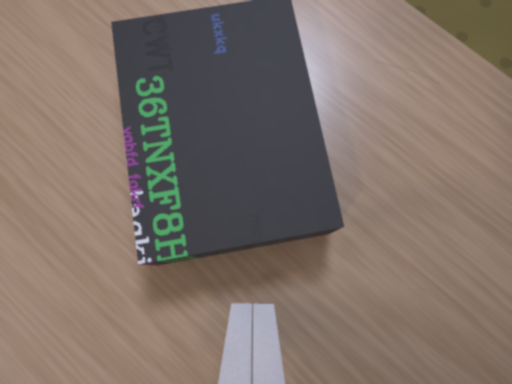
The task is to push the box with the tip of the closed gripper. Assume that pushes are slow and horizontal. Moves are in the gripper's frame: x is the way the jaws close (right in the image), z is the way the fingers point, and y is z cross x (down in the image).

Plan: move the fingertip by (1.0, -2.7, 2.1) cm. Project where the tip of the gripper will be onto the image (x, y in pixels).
(281, 219)

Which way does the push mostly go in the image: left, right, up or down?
up

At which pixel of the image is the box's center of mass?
(223, 131)

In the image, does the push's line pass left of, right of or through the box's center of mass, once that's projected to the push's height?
Right of it

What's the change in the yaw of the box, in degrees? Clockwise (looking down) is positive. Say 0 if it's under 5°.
-9
